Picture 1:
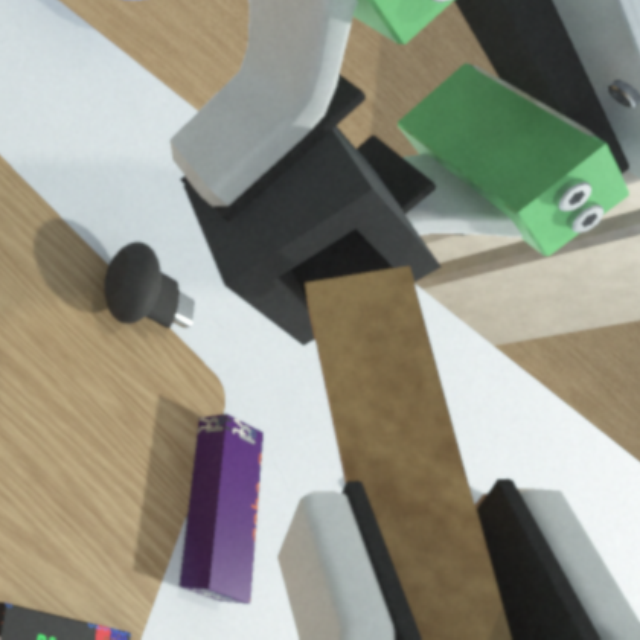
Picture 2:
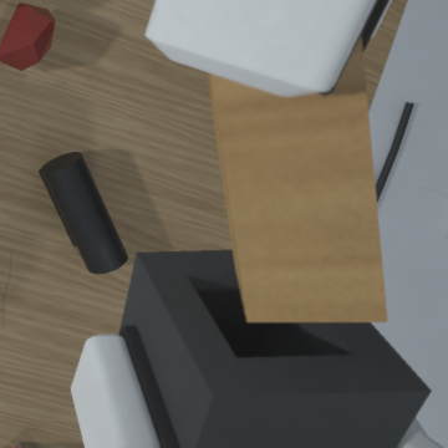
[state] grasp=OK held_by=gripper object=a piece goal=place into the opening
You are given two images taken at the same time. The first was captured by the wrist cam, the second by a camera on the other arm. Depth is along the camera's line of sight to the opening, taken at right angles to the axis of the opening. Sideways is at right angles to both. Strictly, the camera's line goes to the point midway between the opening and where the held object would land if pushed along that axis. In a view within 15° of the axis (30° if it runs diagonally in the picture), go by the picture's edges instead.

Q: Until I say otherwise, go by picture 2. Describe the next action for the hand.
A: Tilt the piece's tail end 20.9° right and 5.4° towards the camera, pivoting on its tip. Turn it 21.4° counterclockwise, as seen from its tail end. Move the piece 3.1 mm left. Then slide it straight in.
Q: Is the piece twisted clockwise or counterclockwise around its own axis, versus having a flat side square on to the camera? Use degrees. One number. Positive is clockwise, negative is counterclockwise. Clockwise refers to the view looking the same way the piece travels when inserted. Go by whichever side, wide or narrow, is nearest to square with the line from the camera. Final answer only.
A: -6.6
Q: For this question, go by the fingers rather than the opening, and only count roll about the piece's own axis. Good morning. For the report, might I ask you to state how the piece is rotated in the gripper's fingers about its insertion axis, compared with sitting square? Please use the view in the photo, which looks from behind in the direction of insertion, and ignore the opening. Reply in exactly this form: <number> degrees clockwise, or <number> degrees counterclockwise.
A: 19.9 degrees counterclockwise
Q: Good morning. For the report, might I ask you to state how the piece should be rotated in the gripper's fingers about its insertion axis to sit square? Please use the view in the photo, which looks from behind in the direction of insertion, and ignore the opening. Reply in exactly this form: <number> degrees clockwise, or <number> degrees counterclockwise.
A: 19.9 degrees clockwise
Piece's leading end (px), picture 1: (355, 289)
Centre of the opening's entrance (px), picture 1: (334, 276)
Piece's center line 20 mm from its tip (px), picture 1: (387, 423)
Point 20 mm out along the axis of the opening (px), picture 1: (392, 379)
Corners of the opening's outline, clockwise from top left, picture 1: (271, 281), (355, 228), (396, 270), (315, 318)
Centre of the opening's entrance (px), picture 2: (264, 312)
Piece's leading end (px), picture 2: (302, 291)
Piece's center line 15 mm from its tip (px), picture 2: (289, 183)
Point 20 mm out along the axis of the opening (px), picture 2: (309, 192)
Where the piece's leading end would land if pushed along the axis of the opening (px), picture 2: (289, 323)
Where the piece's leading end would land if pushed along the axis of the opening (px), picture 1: (340, 262)
